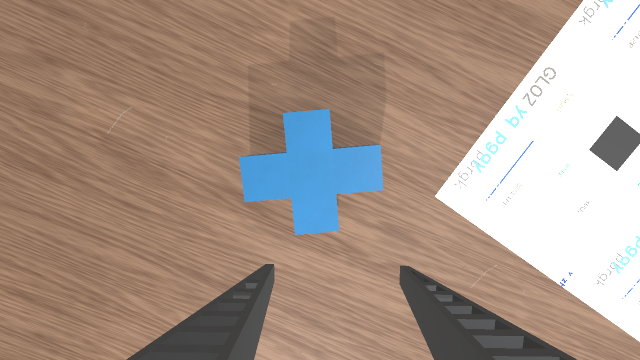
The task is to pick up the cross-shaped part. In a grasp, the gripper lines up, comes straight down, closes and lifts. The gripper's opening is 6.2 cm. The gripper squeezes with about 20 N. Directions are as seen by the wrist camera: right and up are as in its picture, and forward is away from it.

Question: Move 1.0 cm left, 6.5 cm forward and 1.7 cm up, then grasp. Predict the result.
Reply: It's held firmly, and lifts cleanly.

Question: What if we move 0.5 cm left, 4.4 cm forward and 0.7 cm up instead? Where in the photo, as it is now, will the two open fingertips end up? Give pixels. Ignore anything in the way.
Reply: [277, 240] and [372, 241]

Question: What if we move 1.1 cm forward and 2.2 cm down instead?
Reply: [277, 306] and [393, 308]

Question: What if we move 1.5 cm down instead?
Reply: [274, 303] and [399, 305]

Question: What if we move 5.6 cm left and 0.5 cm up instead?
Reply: [160, 261] and [286, 263]

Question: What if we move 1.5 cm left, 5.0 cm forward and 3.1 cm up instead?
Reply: [263, 201] and [355, 203]
